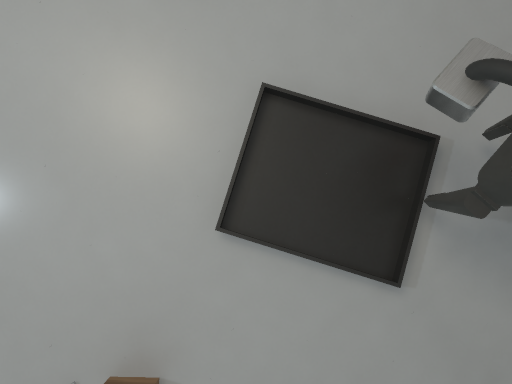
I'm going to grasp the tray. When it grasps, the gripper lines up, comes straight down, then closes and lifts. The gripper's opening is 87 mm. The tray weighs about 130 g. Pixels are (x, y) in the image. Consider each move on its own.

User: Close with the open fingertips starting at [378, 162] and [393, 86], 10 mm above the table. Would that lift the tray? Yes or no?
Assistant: Yes

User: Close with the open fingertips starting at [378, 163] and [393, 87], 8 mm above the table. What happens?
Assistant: It's held firmly, and lifts cleanly.

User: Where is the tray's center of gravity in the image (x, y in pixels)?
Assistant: [326, 183]

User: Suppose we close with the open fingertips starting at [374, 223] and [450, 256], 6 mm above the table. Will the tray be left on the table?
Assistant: No

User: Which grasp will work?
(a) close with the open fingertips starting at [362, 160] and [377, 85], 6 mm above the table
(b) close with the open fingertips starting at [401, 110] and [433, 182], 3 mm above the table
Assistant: (a)
